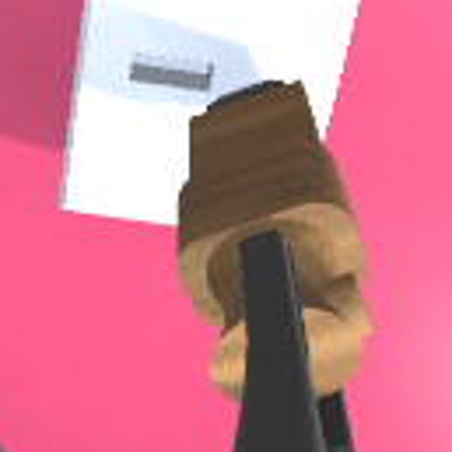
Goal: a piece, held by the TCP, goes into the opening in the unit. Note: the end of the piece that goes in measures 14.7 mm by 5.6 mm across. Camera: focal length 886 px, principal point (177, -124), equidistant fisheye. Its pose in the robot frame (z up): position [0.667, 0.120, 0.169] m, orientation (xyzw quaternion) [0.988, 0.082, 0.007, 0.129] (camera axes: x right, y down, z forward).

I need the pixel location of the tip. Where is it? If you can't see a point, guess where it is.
(248, 94)

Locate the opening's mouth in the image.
(171, 73)

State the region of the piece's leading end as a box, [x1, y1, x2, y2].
[222, 79, 273, 109]

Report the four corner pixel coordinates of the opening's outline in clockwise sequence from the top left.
(133, 53), (213, 65), (208, 92), (129, 80)

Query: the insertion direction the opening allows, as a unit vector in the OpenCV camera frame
[0.01, -0.26, 0.97]

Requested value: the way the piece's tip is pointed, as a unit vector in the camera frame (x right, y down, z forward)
[0.01, -0.22, 0.98]

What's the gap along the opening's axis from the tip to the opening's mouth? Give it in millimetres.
1 mm

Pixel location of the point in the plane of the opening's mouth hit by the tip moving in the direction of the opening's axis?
(247, 92)

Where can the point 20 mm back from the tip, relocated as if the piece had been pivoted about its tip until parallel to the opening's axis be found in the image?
(255, 152)

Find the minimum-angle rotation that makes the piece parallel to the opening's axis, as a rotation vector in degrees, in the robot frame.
[2, 0, 0]

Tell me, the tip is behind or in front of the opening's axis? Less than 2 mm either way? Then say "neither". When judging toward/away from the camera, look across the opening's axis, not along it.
behind

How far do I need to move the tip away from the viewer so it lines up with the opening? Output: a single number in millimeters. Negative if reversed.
-5

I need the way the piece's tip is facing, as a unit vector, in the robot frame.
[0.01, -0.04, -1.00]

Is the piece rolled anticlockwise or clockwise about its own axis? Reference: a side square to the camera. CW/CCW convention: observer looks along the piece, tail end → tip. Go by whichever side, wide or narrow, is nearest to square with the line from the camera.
anticlockwise

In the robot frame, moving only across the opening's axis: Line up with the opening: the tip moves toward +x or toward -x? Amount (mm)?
-x, 15 mm

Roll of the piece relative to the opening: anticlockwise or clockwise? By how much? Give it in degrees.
anticlockwise, 30°

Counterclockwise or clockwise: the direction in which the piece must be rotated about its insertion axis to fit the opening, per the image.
clockwise
